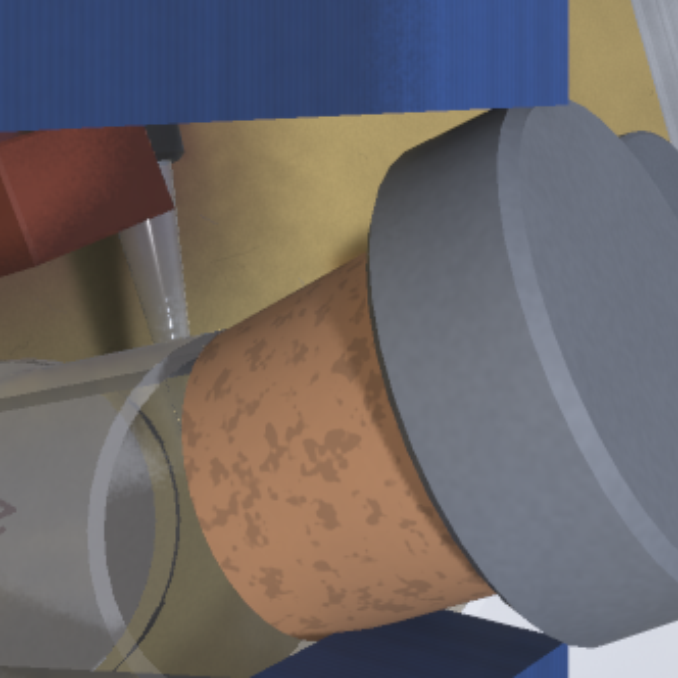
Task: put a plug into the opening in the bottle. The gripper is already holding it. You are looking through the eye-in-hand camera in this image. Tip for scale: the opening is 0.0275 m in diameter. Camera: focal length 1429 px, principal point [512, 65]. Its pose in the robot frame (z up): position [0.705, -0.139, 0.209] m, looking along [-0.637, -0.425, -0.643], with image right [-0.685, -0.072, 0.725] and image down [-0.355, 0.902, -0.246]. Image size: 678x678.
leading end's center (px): [290, 476]
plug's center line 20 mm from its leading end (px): [509, 385]
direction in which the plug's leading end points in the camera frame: [-0.84, 0.42, 0.33]
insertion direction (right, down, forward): [-0.73, 0.25, 0.64]
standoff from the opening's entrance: 6.9 mm
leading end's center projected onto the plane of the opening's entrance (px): [236, 481]
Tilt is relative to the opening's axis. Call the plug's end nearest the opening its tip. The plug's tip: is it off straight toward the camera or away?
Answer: Toward, by 17°.
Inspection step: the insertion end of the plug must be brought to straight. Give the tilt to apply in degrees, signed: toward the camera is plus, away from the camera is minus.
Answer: -17°
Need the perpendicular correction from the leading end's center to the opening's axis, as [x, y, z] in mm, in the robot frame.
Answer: [-2.4, 2.4, 0.0]
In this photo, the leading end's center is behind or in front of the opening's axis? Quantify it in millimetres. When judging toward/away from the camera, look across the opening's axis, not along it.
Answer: 1.8 mm in front
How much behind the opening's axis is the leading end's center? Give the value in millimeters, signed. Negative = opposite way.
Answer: -1.8
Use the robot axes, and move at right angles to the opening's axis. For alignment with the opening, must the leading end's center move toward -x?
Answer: yes
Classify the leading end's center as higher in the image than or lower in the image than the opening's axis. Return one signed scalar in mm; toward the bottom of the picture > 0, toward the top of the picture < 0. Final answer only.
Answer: -2.8
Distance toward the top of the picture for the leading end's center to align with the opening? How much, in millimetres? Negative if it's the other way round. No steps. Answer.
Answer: -2.8
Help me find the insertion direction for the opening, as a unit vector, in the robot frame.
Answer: [0.00, 0.00, -1.00]
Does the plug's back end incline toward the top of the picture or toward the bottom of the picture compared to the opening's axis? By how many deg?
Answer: 14 degrees up
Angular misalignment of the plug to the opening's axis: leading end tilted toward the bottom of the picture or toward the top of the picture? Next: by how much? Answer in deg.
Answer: 14 degrees down
